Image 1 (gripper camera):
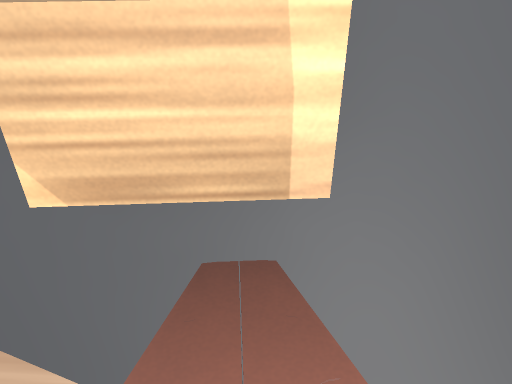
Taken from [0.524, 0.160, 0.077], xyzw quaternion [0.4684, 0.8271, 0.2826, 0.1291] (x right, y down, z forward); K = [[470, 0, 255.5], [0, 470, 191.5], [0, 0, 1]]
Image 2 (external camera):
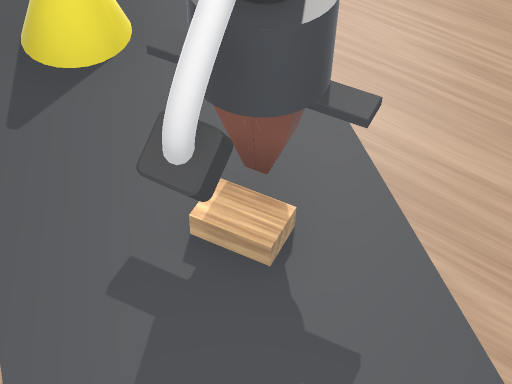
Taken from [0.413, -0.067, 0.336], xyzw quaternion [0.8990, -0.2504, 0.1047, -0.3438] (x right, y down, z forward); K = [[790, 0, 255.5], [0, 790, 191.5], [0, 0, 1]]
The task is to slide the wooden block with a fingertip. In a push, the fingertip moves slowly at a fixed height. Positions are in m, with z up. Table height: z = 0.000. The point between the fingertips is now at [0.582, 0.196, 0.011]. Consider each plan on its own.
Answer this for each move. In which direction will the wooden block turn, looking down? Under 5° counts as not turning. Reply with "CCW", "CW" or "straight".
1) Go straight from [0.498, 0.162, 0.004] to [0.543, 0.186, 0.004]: CW
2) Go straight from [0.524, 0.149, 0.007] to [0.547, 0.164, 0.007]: straight
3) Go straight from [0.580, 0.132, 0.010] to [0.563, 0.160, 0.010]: straight
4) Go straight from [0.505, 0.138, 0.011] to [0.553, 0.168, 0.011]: straight
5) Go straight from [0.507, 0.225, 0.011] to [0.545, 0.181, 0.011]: straight
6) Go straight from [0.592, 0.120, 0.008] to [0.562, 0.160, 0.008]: straight
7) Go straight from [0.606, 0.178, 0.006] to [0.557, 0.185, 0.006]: CCW
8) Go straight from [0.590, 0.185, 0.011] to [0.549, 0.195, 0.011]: CCW
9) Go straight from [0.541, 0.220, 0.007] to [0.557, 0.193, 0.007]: CW
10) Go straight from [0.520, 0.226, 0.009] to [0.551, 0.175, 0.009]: straight
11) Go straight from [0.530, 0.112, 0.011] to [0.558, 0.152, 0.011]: CCW
